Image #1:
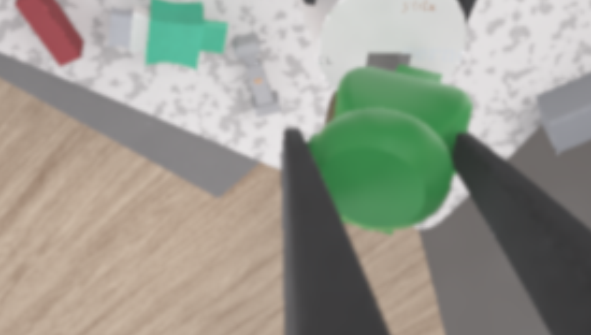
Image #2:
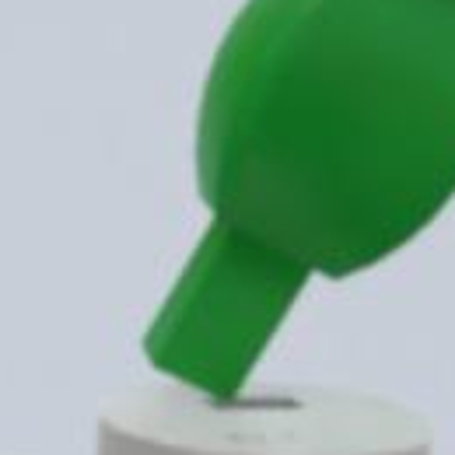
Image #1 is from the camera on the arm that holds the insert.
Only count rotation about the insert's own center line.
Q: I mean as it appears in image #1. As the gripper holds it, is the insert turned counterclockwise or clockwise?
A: clockwise
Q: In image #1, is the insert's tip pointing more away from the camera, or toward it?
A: away
